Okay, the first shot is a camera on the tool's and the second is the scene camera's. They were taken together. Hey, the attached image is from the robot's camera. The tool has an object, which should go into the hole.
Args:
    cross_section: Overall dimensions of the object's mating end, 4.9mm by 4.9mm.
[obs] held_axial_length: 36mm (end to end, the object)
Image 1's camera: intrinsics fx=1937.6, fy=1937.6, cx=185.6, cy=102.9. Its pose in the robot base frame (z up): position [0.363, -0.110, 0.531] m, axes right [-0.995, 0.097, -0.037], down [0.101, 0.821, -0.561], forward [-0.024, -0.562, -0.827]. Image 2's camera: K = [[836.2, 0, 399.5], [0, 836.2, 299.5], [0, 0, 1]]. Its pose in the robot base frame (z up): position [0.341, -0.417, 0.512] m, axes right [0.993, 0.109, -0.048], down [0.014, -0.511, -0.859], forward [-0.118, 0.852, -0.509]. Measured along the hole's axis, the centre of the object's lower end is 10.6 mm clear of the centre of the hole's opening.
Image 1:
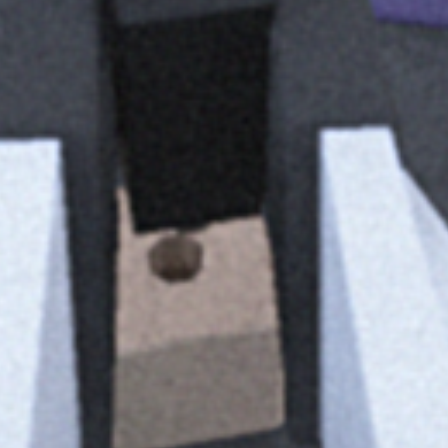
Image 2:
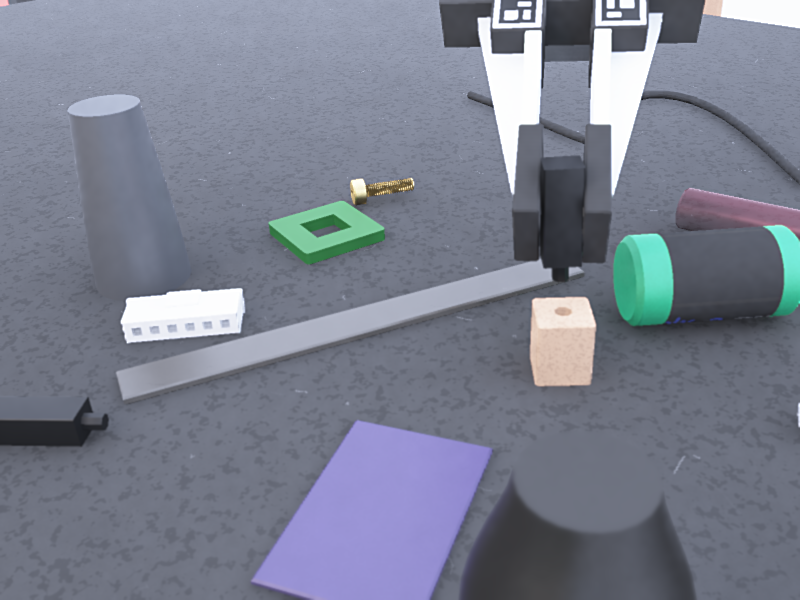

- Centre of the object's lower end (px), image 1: (188, 211)
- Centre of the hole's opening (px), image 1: (176, 258)
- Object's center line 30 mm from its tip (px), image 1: (187, 7)
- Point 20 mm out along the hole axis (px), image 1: (166, 138)
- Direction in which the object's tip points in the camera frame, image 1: [0.00, 0.54, 0.84]
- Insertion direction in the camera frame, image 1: [0.04, 0.56, 0.83]
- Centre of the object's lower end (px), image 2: (560, 278)
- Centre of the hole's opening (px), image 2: (563, 311)
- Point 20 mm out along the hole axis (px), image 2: (566, 252)
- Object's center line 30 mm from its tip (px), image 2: (562, 183)
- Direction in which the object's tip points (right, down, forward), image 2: [0.08, 0.87, 0.48]
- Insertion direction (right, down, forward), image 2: [0.05, 0.86, 0.51]
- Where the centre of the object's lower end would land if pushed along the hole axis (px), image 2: (558, 308)
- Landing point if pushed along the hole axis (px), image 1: (192, 271)
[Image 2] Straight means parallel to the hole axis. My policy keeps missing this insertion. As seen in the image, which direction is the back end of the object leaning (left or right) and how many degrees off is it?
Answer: Left, 2 degrees
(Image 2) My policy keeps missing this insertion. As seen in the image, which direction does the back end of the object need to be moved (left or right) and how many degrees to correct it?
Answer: Right, 2 degrees
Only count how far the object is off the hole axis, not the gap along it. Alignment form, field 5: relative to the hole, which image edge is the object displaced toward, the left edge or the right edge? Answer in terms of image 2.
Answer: Left edge
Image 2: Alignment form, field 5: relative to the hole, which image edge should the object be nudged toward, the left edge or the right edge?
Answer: Right edge
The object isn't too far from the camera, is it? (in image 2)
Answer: Yes, it is.
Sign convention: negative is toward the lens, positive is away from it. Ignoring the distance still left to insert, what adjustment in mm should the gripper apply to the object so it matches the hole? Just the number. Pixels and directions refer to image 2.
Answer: -1.4
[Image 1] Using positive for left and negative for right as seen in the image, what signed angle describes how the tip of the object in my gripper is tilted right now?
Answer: 2°
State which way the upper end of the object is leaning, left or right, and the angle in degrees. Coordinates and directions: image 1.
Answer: Right, 2 degrees
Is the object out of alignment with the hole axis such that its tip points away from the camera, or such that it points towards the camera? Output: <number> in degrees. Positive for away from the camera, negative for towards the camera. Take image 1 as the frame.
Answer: 1
